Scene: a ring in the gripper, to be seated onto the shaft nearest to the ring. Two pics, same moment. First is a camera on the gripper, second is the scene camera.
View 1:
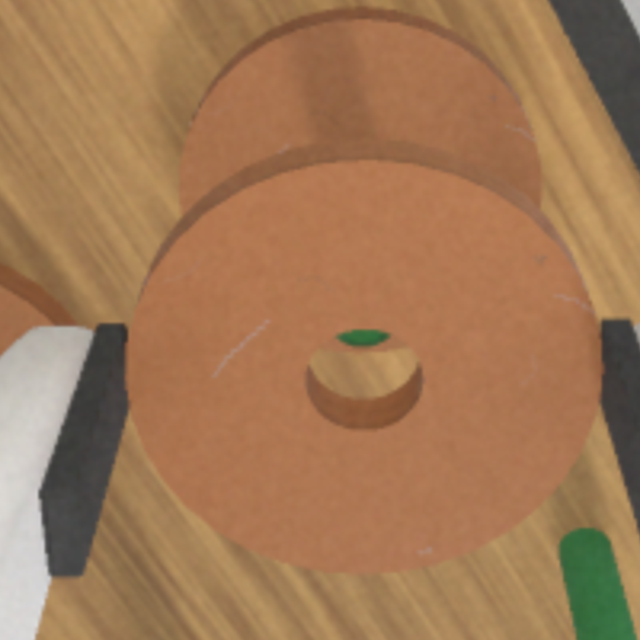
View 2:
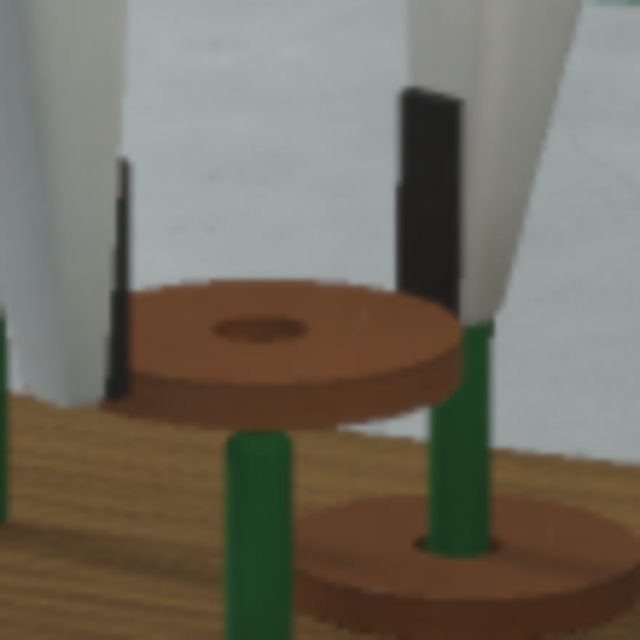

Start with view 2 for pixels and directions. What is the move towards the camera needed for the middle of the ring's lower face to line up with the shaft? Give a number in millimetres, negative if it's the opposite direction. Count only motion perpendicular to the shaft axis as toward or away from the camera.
0
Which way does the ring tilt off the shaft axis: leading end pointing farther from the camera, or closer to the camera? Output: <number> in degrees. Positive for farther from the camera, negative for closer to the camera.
0
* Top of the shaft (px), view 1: [363, 321]
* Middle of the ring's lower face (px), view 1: [363, 350]
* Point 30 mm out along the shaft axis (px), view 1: [367, 557]
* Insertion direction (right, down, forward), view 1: [0.00, -0.38, 0.93]
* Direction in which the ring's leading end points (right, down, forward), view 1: [-0.01, -0.38, 0.93]
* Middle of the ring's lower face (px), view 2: [261, 377]
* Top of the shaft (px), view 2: [259, 429]
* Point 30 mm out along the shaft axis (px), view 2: [260, 109]
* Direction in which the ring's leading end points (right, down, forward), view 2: [0.05, 0.96, 0.26]
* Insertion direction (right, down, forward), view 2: [0.04, 0.96, 0.26]
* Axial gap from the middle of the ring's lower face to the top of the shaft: 5 mm
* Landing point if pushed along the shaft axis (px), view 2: [261, 430]
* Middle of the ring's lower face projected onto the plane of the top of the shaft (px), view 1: [362, 319]
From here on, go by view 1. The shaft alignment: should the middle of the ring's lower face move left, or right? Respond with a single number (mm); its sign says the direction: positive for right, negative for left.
0
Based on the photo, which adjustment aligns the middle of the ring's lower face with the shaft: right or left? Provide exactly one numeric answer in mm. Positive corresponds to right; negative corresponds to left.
0
